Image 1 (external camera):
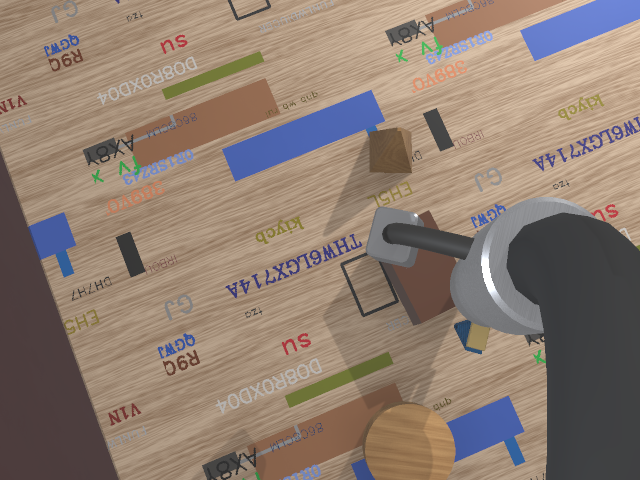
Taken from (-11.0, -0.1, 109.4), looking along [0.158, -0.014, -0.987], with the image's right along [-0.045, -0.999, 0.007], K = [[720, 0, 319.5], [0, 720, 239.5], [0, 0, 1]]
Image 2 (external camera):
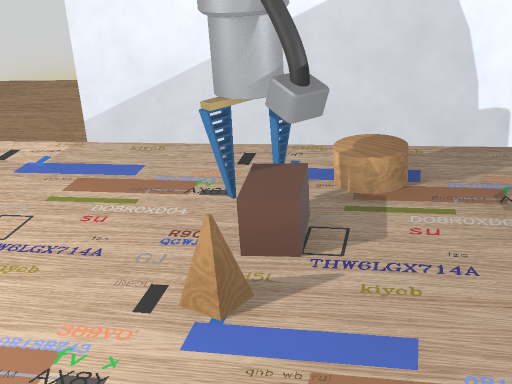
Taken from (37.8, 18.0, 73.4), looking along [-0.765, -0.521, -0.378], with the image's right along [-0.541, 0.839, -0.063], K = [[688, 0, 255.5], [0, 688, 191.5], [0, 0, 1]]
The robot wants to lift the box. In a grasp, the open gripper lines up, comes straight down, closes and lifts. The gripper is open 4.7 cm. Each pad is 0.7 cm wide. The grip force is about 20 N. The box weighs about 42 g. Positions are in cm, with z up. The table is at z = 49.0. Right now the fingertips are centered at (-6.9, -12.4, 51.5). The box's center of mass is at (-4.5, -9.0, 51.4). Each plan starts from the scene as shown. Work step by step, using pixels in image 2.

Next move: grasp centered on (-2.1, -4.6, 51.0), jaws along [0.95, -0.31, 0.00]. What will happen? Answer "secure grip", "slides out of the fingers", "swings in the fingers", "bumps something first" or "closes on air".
Open fingertips: (286, 244) and (332, 224)
Their height above the table: 2.0 cm
Way in: clear.
Between the pads: nothing. They close 0.3 cm to the side of it.
Answer: closes on air

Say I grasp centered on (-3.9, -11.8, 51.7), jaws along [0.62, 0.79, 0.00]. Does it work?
Open fingertips: (233, 191) and (251, 211)
Their height above the table: 2.7 cm
Way in: a finger hits the box at (245, 188).
Answer: No
